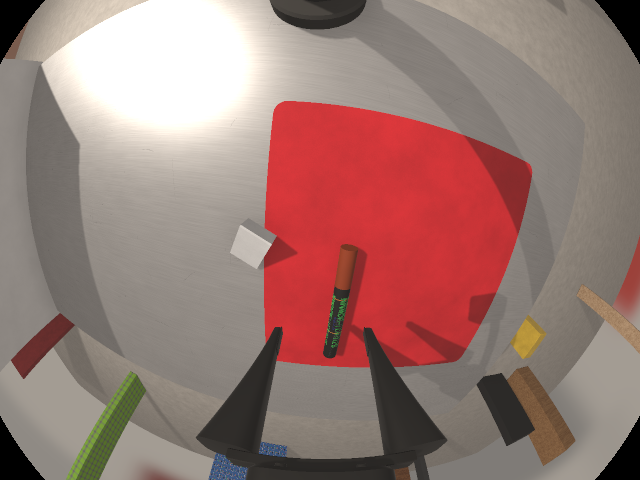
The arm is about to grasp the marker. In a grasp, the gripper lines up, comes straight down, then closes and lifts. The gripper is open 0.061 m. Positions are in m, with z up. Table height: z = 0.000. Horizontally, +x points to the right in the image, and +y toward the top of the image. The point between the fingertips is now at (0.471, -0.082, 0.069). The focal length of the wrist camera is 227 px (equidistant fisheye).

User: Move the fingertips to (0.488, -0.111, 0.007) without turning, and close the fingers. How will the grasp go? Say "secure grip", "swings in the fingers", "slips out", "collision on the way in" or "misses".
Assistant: secure grip
